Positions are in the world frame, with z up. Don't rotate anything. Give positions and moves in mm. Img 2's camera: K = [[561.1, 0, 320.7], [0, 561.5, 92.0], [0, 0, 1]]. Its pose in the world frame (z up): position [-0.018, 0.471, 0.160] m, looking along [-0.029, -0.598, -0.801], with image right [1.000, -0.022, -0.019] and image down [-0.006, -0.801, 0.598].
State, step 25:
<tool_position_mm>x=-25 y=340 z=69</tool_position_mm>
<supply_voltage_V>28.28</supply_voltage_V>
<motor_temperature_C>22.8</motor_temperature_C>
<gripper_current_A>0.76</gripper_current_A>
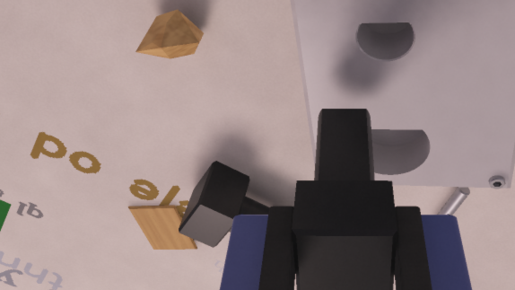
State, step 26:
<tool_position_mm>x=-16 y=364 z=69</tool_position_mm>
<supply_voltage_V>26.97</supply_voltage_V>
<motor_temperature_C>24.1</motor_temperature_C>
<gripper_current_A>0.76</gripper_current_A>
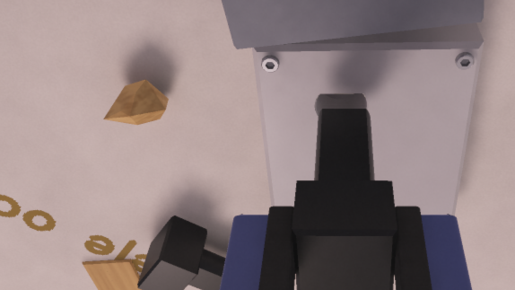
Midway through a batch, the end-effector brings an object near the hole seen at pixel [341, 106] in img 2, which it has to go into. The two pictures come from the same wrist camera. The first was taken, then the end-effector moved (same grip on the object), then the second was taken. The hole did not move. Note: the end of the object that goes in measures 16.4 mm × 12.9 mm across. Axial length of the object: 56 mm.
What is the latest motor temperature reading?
24.1 C
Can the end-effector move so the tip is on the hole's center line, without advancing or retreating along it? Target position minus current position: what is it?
x=-1 y=-2 z=0
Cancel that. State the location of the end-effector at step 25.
x=-25 y=340 z=69
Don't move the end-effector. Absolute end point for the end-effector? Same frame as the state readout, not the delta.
x=-16 y=364 z=69
